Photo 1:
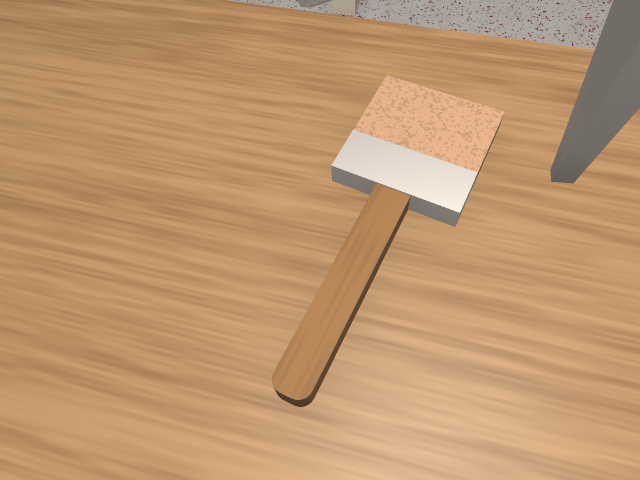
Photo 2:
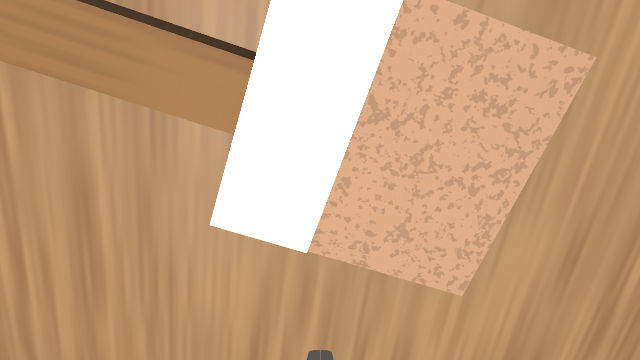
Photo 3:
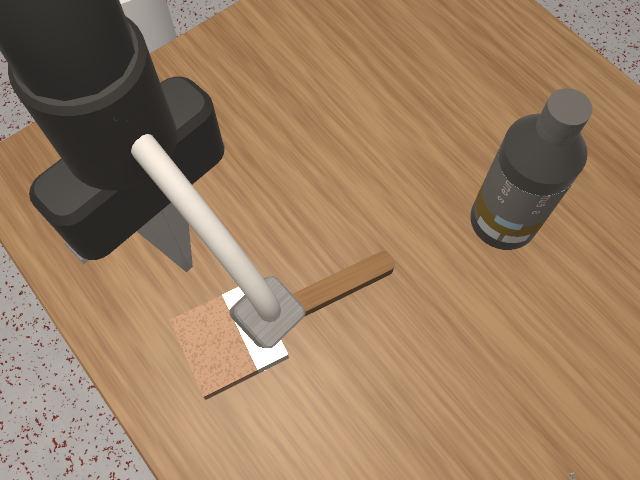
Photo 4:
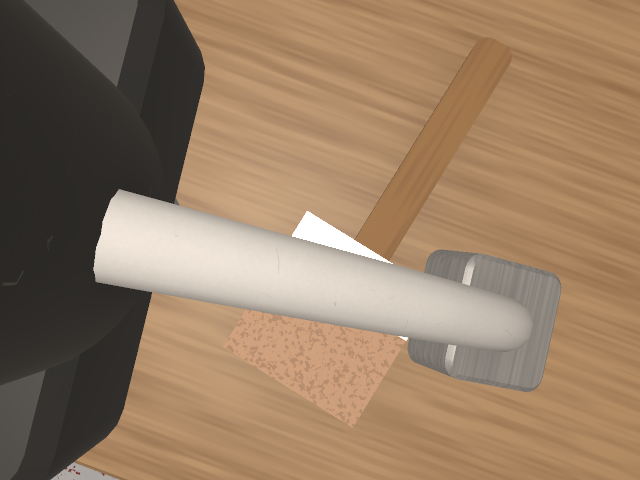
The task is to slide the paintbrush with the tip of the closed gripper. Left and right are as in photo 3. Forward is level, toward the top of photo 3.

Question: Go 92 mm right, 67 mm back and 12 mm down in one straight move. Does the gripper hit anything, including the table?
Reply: Yes.
